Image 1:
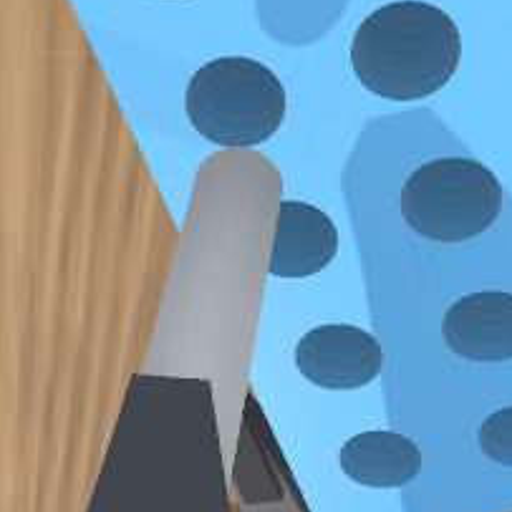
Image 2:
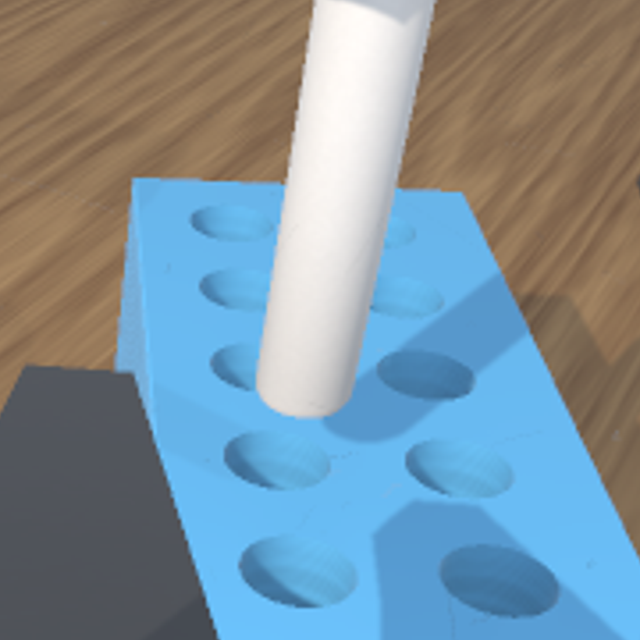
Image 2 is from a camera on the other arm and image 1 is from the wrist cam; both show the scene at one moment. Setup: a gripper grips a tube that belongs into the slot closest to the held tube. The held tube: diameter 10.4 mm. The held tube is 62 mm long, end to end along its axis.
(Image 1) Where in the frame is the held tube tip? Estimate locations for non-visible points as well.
(239, 180)
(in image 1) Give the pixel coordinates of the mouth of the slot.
(235, 103)
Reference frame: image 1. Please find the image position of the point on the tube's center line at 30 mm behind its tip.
(201, 350)
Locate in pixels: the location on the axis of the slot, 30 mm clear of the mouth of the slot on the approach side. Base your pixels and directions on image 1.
(198, 245)
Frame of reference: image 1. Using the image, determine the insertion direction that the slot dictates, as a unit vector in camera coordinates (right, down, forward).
[0.19, -0.68, 0.70]
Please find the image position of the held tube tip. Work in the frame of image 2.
(302, 394)
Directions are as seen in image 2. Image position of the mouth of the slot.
(276, 459)
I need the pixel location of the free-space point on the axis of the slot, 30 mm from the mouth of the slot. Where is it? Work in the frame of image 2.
(323, 211)
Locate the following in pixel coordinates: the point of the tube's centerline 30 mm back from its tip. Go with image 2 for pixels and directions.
(352, 121)
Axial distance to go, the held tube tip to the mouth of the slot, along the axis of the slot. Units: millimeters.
11.2 mm
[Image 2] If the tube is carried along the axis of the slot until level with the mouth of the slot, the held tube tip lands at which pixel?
(285, 480)
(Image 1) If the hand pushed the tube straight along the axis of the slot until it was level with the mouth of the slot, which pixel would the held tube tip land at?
(250, 131)
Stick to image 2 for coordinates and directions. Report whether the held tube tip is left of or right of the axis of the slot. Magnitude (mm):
right, 1.4 mm
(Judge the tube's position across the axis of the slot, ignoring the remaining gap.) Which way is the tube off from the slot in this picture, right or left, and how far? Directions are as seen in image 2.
Right, 1.4 mm
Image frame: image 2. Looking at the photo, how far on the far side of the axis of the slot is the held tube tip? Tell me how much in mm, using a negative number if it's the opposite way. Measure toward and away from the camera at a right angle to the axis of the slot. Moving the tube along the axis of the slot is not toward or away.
-4.1
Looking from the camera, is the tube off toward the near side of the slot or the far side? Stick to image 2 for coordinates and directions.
Near side
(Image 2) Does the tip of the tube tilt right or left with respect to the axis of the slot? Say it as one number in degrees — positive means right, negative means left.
1
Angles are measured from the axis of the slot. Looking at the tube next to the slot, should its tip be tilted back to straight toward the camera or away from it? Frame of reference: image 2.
Its tip should be tilted back toward the camera.
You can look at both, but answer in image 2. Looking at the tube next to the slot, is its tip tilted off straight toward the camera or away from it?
Its tip is tilted off away from the camera.
